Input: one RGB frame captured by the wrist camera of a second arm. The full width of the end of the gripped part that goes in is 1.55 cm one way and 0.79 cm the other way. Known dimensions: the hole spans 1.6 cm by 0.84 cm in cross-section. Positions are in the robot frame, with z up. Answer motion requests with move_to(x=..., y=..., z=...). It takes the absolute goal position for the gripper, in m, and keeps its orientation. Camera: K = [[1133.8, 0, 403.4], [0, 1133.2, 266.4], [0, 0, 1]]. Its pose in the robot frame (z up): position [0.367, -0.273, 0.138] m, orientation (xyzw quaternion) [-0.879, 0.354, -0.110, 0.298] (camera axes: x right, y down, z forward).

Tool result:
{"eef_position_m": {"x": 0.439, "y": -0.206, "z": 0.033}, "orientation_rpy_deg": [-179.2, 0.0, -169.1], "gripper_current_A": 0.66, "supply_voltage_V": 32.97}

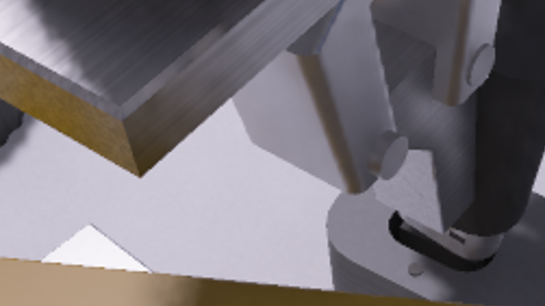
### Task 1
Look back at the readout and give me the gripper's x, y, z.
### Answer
{"x": 0.439, "y": -0.206, "z": 0.033}

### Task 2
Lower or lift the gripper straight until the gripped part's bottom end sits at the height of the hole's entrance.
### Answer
move_to(x=0.439, y=-0.206, z=0.031)

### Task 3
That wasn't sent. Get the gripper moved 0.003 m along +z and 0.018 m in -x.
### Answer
move_to(x=0.421, y=-0.206, z=0.036)
